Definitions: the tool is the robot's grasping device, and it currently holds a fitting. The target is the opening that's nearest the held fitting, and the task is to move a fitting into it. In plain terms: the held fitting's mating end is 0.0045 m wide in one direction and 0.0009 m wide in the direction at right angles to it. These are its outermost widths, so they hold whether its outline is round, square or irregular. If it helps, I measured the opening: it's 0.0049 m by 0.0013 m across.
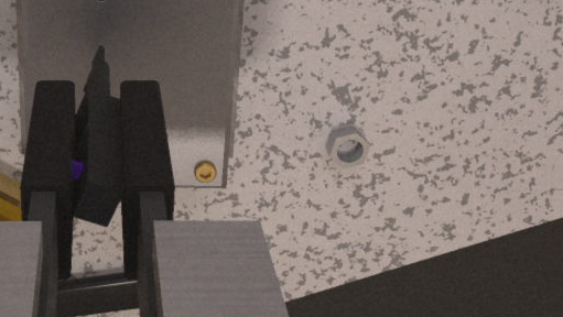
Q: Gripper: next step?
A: Swing the fitting's back end 3° left and 5° closer to the camera, pivoting on its tip. Twist it 21° counterclockwise, as seen from its back end. Shift the fitting 0.8 mm right and 2.0 mm farther from the camera. Then slide it straight in.
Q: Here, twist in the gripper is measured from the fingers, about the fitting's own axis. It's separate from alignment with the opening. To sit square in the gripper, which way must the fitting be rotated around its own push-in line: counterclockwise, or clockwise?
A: It must be rotated counterclockwise, by 21 degrees.
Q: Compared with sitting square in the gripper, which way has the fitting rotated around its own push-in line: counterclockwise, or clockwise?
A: It has rotated clockwise, by 21 degrees.
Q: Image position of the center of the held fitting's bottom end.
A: (97, 53)
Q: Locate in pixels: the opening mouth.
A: (101, 58)
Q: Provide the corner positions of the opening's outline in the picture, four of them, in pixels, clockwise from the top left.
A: (98, 47), (104, 47), (104, 68), (98, 68)
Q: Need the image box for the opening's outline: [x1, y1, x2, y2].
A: [98, 47, 104, 68]
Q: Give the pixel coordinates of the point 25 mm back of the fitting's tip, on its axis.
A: (97, 109)
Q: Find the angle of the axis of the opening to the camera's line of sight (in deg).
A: 20
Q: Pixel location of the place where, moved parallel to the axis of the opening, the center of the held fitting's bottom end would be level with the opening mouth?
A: (98, 49)
